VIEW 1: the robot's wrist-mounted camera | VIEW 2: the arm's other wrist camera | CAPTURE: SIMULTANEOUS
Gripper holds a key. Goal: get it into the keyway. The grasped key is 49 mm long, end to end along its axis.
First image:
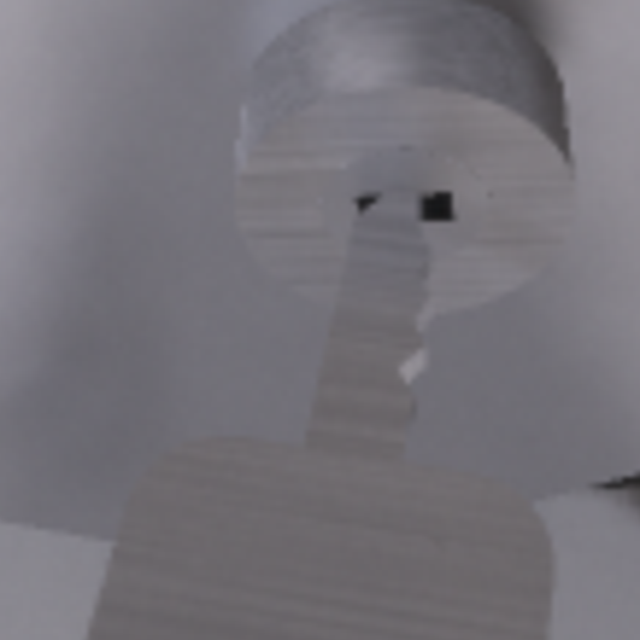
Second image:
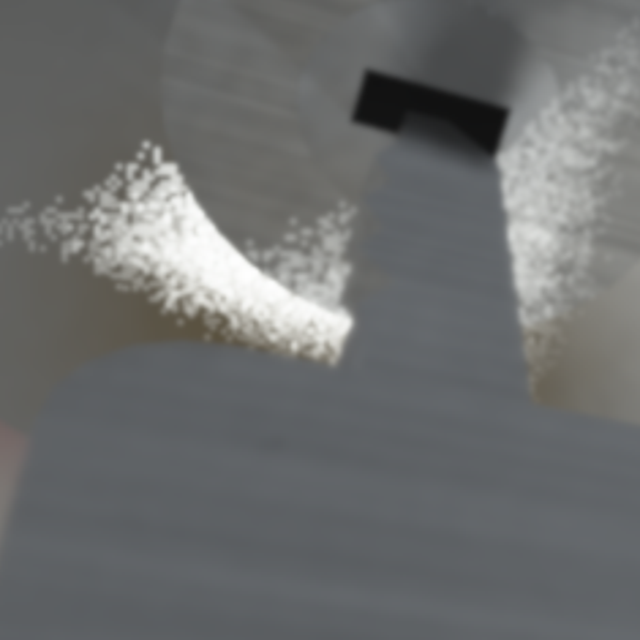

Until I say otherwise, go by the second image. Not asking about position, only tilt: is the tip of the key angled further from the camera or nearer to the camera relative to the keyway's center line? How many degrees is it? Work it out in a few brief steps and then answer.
Tip at (418, 140)
30 mm back along its center line: (441, 588)
If it were straight, that would be at (259, 623)
The difference has a component of 65.8 px nearer to the camera
At about 23.59 px/mm, that's 65.8 / 23.59 = 2.8 mm
Its back end leans asin(2.8 / 30) = 5° that way, so its tip points further from the camera
Answer: further, 5°
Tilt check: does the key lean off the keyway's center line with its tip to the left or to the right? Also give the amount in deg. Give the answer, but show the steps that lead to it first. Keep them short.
Tip at (418, 140)
30 mm back along its center line: (441, 588)
If it were straight, that would be at (259, 623)
The difference has a component of 160.9 px to the right
At about 30.84 px/mm, that's 160.9 / 30.84 = 5.2 mm
Its back end leans asin(5.2 / 30) = 10° that way, so its tip points to the left
Answer: left, 10°
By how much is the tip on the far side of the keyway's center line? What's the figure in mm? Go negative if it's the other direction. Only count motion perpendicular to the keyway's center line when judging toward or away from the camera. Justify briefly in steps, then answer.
The second image: tip at (418, 140), keyway at (431, 115)
The first image: tip at (407, 201), keyway at (405, 208)
Let g be the gap along the axis, d the offset away from the second image's camera, and s the offset to the right in the second image
s ≈ -0.2 mm
In the second image it looks 1.3 mm out along the axis: 0.53 g + 0.85 d = 1.3
In the first image it looks -0.5 mm out along the axis: 0.75 g - 0.66 d + 0.01 s = -0.5
Solving: g = 0.4 mm, d = 1.3 mm
Answer: 1.3
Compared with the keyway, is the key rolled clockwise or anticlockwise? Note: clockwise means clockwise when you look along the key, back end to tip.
clockwise
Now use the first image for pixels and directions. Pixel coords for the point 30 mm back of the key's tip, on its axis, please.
(330, 588)
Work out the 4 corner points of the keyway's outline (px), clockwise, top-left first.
(356, 196), (452, 192), (453, 220), (358, 223)
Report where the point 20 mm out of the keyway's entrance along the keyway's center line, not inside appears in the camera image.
(408, 435)
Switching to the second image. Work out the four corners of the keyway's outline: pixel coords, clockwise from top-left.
(365, 67), (512, 108), (495, 161), (350, 121)
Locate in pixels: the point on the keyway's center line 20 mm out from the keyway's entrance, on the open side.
(343, 384)
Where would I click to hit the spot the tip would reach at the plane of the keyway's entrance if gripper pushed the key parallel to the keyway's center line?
(420, 135)
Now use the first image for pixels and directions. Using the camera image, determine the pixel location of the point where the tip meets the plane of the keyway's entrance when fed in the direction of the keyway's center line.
(407, 196)
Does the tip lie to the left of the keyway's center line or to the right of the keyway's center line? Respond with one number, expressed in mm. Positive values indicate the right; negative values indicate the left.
0.2
